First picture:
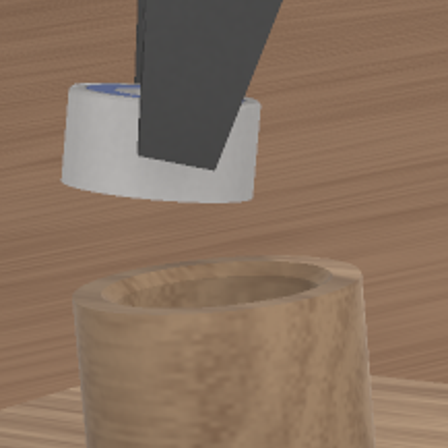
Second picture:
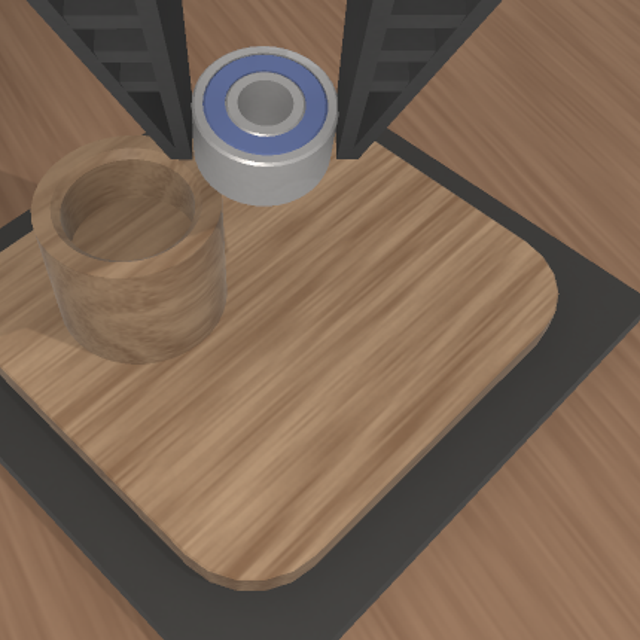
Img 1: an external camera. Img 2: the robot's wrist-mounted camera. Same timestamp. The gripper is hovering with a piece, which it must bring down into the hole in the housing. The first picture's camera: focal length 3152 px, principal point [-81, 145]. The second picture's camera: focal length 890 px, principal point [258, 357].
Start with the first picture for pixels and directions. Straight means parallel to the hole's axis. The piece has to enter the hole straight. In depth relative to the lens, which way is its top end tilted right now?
Away from the lens

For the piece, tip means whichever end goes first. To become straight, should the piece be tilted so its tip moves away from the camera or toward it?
It should be tilted so its tip moves away from the camera.

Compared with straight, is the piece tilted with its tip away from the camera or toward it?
It's tilted with its tip toward the camera.

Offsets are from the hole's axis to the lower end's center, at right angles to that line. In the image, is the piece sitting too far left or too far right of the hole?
Left

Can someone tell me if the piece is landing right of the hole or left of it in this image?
It's landing left of it.

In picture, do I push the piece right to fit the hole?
Yes

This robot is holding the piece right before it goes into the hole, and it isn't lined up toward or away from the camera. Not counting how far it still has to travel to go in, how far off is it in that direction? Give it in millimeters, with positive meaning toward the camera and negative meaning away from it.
-16.9 mm

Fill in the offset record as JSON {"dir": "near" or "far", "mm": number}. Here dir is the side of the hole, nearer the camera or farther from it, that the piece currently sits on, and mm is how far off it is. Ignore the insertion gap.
{"dir": "far", "mm": 16.9}

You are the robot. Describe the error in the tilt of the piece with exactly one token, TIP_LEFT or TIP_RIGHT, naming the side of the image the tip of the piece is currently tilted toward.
TIP_LEFT

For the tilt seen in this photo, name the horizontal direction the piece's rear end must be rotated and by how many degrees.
Left, 10.1°
